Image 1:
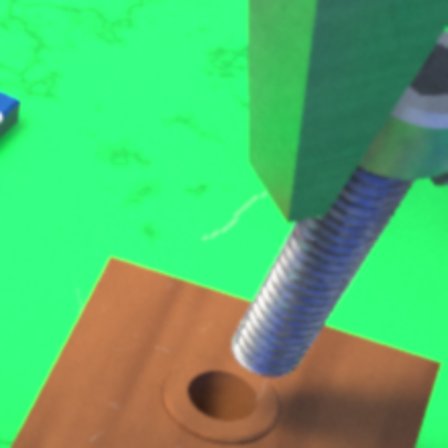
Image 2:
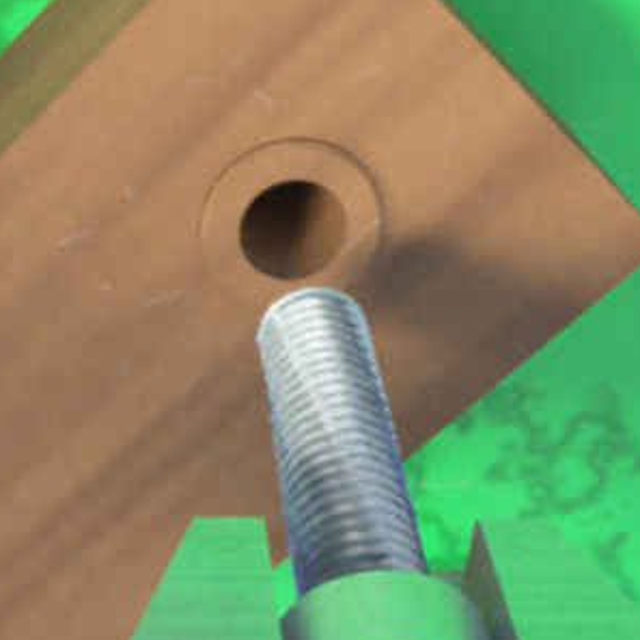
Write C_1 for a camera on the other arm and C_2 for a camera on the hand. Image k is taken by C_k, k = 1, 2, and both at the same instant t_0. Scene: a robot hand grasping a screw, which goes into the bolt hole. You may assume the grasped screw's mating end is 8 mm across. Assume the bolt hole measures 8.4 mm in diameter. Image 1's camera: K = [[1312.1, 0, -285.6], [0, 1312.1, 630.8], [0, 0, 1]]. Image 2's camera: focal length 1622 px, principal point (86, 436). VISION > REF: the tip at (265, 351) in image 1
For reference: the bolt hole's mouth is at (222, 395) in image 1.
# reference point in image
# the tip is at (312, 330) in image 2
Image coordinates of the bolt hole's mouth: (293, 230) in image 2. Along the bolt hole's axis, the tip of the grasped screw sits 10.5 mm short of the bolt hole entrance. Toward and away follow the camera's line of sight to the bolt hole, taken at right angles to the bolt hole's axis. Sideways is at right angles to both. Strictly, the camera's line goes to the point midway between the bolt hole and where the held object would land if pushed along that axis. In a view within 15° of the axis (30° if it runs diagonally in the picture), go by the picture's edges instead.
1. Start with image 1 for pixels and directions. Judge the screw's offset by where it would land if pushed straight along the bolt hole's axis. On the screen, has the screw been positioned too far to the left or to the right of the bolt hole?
It has been positioned too far to the right.
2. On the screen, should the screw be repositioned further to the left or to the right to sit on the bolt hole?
It should be repositioned further to the left.
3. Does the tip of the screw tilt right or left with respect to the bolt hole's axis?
left
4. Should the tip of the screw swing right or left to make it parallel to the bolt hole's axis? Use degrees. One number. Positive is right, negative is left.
3
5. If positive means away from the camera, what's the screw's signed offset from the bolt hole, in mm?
-2 mm
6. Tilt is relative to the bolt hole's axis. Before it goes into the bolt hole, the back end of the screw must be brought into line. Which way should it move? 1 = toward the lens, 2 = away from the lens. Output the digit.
2
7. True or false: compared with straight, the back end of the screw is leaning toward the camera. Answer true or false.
true
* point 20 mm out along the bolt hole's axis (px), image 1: (280, 267)
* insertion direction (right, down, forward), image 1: [0.01, 0.55, 0.84]
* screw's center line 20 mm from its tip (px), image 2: (348, 511)
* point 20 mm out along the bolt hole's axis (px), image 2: (336, 353)
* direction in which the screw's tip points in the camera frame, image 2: [0.00, -0.61, 0.79]
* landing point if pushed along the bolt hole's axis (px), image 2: (291, 269)
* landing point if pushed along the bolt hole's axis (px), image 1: (235, 414)
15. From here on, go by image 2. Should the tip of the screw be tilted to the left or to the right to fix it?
The tip should be tilted to the left.
